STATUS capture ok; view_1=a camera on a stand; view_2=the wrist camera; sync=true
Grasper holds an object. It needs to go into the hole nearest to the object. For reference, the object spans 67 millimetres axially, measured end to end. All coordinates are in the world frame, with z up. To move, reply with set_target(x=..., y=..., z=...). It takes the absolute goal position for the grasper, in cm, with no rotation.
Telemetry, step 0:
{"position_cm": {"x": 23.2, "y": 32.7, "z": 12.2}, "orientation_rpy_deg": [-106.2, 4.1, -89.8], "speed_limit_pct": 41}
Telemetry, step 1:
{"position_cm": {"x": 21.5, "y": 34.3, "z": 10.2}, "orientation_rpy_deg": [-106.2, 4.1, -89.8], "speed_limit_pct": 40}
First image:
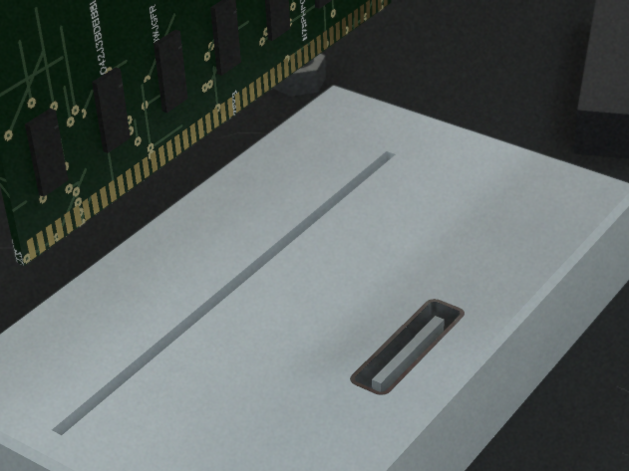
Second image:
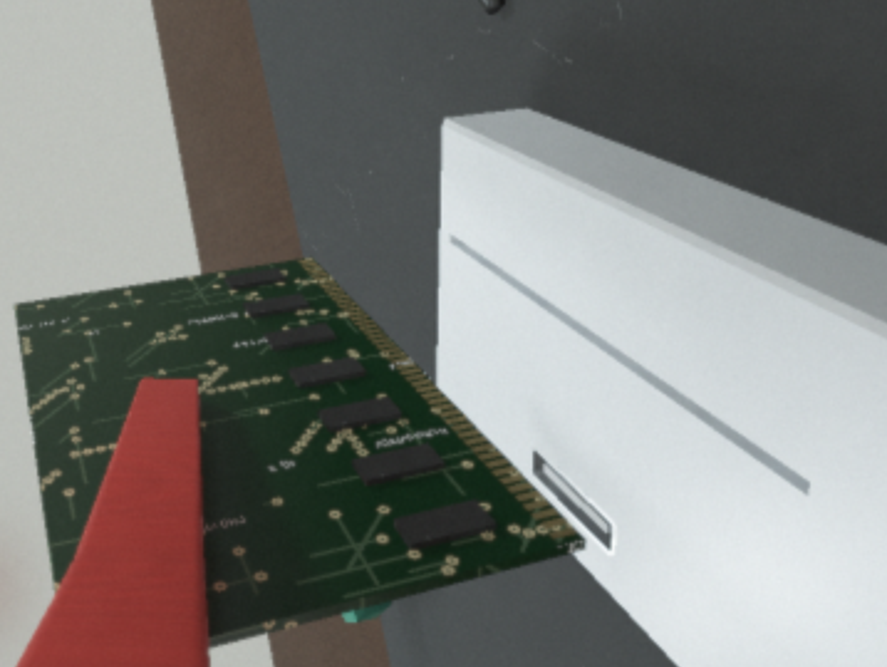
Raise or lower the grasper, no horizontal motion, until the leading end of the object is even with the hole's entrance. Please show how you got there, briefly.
Now at {"x": 21.5, "y": 34.3, "z": 10.2}
Move by {"x": 0.0, "y": 0.0, "z": -3.5}
x: 21.5 + 0.0 = 21.5
y: 34.3 + 0.0 = 34.3
z: 10.2 - 3.5 = 6.7
Answer: set_target(x=21.5, y=34.3, z=6.7)
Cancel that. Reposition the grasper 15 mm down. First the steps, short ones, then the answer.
Now at {"x": 21.5, "y": 34.3, "z": 10.2}
Move by {"x": 0.0, "y": 0.0, "z": -1.5}
x: 21.5 + 0.0 = 21.5
y: 34.3 + 0.0 = 34.3
z: 10.2 - 1.5 = 8.7
Answer: set_target(x=21.5, y=34.3, z=8.7)
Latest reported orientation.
[-106.2, 4.1, -89.8]
